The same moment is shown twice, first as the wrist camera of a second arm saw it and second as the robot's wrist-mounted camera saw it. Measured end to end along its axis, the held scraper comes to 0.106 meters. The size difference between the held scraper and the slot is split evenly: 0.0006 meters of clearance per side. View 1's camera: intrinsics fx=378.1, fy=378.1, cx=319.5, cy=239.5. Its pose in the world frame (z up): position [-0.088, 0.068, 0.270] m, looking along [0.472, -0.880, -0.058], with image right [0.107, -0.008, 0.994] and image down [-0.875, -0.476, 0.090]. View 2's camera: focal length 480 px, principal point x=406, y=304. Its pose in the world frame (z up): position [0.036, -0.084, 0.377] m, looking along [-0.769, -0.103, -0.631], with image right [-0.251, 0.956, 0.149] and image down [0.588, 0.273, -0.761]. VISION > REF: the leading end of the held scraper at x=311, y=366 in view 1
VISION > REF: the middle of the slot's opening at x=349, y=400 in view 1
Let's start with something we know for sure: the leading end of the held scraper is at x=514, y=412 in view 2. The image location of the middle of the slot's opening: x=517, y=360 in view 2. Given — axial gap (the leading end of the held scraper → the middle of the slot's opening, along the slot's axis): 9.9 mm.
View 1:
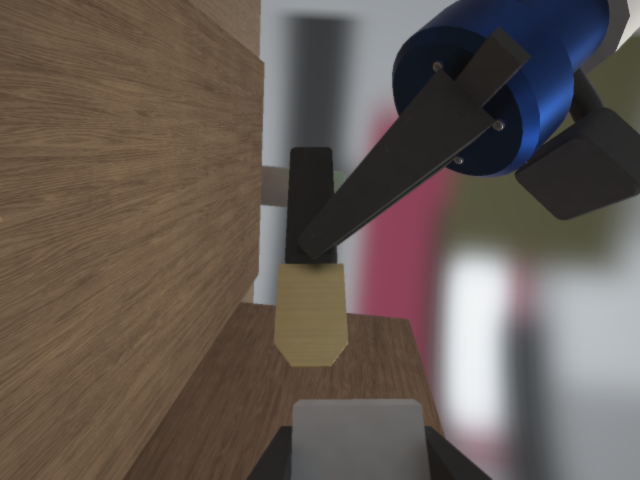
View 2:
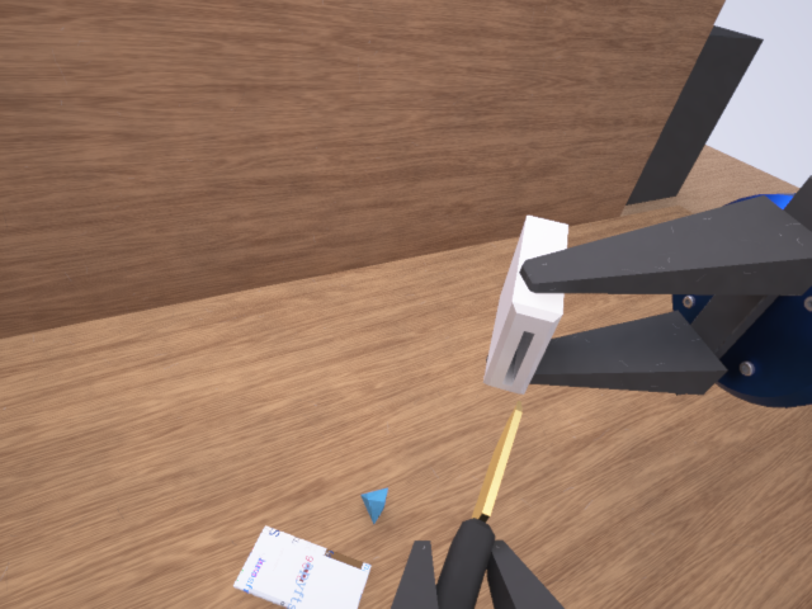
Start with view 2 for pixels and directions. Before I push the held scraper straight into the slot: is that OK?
Not yet. Tilt the held scraper's tail end 8.2° to the right, pivoting on its leading end. Shift the held scraper 1.1 mm to the left and 12.7 mm toward the viewer. Then guide it straight in.

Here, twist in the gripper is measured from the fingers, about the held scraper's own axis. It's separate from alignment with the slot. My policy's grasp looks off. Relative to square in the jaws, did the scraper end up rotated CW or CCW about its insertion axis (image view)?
CW

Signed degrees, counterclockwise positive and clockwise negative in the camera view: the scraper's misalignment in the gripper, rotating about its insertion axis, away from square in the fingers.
-8.0°
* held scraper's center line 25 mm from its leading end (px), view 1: x=311, y=297
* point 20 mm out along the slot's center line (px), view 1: x=346, y=337
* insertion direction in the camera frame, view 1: [0.01, 0.88, -0.48]
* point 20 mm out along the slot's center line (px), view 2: x=509, y=415
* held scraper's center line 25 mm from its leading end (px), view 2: x=490, y=483
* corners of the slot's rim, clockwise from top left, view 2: x=524, y=330, x=534, y=333, x=511, y=386, x=502, y=383
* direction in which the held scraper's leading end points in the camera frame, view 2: [0.40, -0.63, 0.66]
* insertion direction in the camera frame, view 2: [0.27, -0.67, 0.69]
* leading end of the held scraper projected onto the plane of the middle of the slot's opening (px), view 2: x=517, y=386
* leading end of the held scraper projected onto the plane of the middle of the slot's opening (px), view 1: x=310, y=400

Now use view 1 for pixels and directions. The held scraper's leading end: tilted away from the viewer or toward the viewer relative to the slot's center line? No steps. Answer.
toward

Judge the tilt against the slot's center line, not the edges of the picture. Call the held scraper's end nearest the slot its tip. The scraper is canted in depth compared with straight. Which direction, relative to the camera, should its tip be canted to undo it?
Away from the camera

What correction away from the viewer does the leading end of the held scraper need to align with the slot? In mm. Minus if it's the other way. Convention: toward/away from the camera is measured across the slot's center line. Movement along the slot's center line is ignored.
3.8
